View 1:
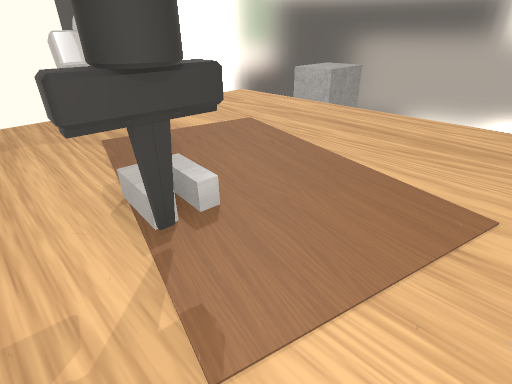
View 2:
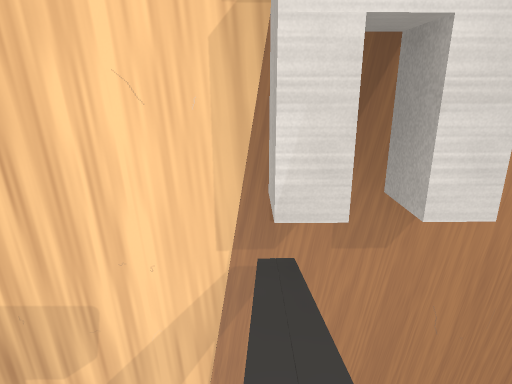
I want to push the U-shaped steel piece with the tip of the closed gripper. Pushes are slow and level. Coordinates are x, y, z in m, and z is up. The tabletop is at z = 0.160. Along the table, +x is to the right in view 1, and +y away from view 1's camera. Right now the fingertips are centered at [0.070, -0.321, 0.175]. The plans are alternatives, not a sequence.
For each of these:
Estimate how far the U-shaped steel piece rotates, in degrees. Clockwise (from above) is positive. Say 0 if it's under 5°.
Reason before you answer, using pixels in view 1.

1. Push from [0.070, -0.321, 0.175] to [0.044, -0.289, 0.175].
Center of mass: [166, 185]
Path: [166, 226] to [146, 207]
Looking along the push, its line passes 0.033 m left of the center of mass.
Pushing on the left turns it clockwise.
Answer: 10

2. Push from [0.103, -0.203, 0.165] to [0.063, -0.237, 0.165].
Center of mass: [166, 185]
Path: [220, 177] to [180, 190]
The line of the push goes through the center of mass.
That leaves almost no lever to turn it.
Answer: 0

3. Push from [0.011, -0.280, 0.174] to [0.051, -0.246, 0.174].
Center of mass: [166, 185]
Path: [114, 203] to [166, 187]
The line of the push goes through the center of mass.
That leaves almost no lever to turn it.
Answer: 0
